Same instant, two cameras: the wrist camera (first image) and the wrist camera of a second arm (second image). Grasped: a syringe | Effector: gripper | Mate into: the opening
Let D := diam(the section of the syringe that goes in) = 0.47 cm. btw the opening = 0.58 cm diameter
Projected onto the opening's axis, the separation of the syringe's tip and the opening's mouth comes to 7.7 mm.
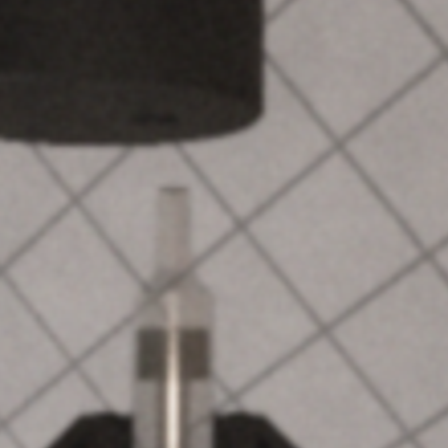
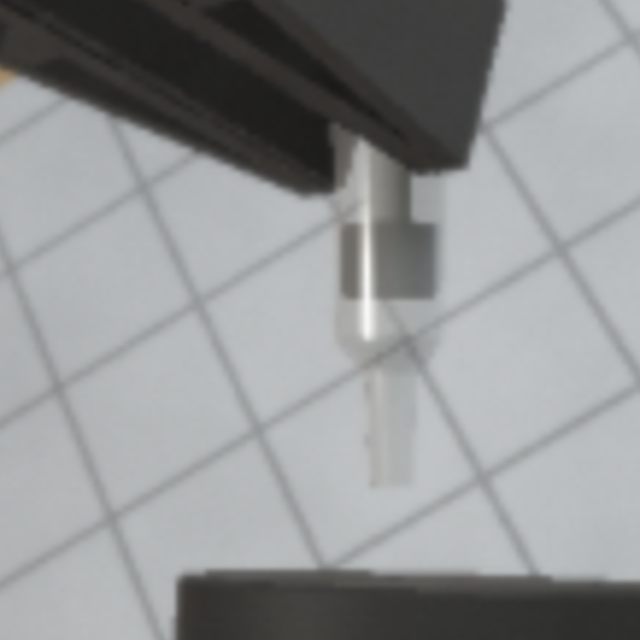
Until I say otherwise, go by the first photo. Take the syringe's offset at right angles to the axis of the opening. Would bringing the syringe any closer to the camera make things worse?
No
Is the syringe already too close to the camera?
No
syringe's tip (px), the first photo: (173, 189)
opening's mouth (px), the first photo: (154, 119)
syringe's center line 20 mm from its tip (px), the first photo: (173, 356)
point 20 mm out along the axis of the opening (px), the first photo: (153, 290)
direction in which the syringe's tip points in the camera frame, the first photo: [0.00, -0.99, 0.14]
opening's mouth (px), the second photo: (372, 575)
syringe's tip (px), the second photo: (391, 487)
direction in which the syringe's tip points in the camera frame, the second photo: [0.01, 1.00, 0.01]
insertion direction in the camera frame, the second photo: [-0.03, 1.00, -0.03]
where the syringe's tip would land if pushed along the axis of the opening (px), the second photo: (389, 574)
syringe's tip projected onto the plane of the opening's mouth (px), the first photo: (174, 126)
